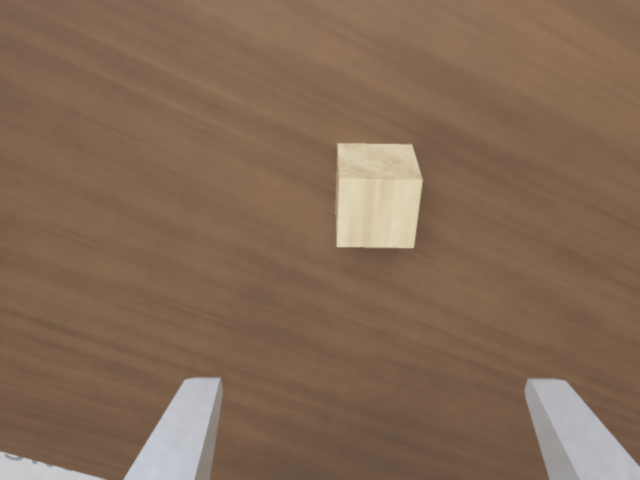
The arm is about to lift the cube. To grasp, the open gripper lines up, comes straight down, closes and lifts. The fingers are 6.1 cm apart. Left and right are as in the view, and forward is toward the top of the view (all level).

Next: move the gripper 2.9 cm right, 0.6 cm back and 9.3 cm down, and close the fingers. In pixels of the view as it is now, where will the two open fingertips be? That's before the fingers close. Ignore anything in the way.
[348, 184] and [527, 184]

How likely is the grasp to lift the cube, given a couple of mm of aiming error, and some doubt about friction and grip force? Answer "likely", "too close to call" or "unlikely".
unlikely

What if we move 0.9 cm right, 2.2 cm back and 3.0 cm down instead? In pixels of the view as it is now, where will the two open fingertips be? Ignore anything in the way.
[280, 354] and [509, 355]

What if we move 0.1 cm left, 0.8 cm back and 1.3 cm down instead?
[230, 363] and [498, 364]

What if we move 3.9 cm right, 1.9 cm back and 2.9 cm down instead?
[393, 348] and [627, 348]

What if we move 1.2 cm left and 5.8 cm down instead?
[209, 227] and [424, 227]

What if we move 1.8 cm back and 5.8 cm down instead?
[256, 276] and [457, 276]

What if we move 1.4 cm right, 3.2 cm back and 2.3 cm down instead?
[299, 399] and [529, 400]
